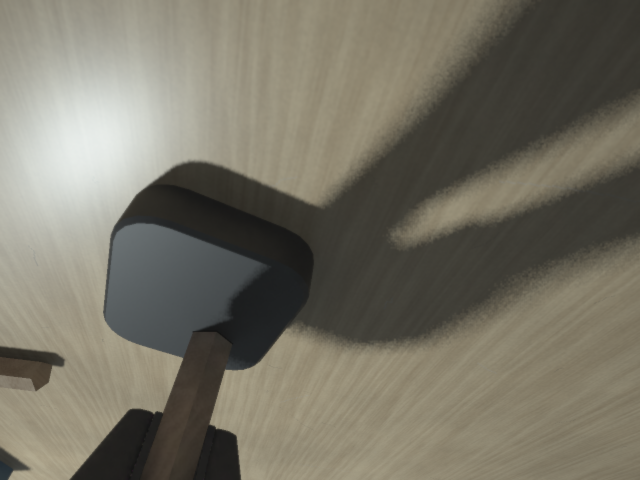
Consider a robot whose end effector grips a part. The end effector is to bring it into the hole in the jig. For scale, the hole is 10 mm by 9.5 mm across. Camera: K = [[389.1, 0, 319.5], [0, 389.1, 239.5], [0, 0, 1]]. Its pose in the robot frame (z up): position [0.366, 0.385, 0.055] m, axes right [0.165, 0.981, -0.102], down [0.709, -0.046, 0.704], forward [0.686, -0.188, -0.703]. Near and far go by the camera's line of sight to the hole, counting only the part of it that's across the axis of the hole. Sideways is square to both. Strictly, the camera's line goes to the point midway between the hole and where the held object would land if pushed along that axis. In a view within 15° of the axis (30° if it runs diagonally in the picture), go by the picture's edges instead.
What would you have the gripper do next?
It's lined up and straight, so guide it straight in.
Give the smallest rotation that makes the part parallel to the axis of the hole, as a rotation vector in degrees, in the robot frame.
[0, 0, 0]
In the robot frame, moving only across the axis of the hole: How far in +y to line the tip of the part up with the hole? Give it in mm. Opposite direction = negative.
0.0
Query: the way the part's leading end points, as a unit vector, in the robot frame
[0.00, 0.00, -1.00]
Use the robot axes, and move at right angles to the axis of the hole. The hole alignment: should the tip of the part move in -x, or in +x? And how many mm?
-x, 0.1 mm
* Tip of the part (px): (211, 341)
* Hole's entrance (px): (211, 340)
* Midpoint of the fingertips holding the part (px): (181, 429)
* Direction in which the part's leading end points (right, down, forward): [0.10, -0.71, 0.70]
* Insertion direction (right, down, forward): [0.10, -0.70, 0.70]
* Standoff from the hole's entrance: 0.2 mm
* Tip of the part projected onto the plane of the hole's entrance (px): (211, 340)
